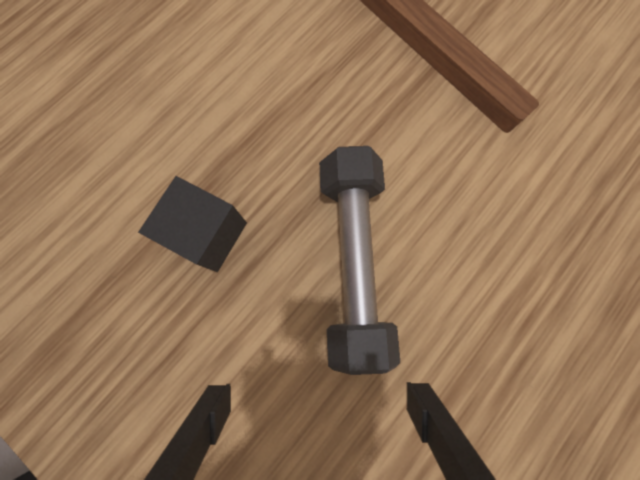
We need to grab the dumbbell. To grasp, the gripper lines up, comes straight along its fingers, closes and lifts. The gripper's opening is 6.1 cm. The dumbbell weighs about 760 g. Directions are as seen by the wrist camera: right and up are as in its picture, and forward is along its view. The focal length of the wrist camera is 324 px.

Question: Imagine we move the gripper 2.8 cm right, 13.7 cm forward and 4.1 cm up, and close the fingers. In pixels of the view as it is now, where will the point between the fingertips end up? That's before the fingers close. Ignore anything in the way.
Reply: (355, 257)

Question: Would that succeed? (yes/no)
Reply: yes

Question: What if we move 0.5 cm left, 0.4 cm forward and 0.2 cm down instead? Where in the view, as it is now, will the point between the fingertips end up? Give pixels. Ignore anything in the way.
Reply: (304, 396)

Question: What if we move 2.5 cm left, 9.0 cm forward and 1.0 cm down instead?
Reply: (280, 343)
